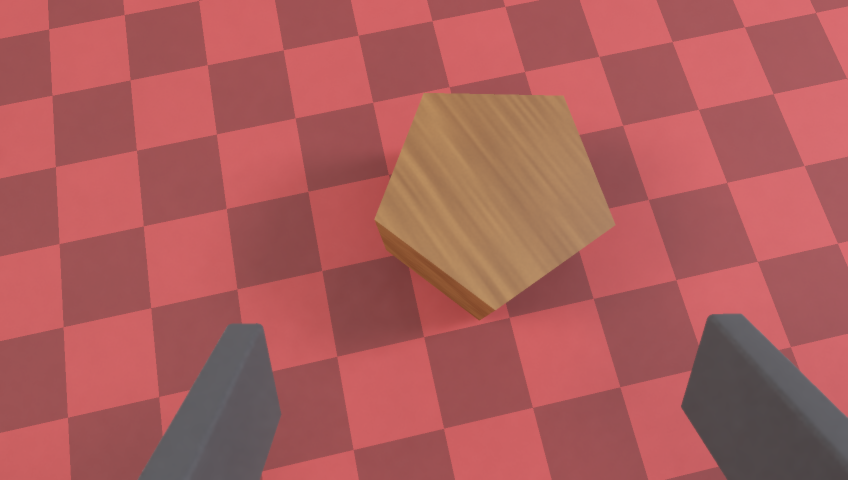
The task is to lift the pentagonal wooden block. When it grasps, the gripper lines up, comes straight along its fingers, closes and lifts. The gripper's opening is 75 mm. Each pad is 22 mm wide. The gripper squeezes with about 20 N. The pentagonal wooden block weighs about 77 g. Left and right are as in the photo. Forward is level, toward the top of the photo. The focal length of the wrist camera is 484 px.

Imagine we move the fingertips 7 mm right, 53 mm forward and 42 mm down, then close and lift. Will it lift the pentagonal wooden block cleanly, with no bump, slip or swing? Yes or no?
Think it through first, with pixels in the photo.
Open fingertips: (355, 174) and (614, 168)
Their height above the table: 42 mm
Way in: clear.
The fingers overlap it by 8 mm from their tips.
Width at the pads: 66 mm
Once gripped, the pads press on it about 25° from head-on.
Weight: about 77 g
Center of mass: (485, 206)
The pads can hold that.
Answer: Yes

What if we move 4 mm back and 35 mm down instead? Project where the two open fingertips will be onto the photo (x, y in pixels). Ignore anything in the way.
(316, 382) and (618, 376)

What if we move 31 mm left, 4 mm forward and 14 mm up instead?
(44, 343) and (532, 333)

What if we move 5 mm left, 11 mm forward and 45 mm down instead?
(308, 321) and (580, 315)

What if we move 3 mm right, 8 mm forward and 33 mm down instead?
(331, 331) and (629, 325)

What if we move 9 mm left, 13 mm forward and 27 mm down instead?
(276, 311) and (587, 305)

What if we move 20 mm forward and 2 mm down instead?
(287, 261) and (672, 253)
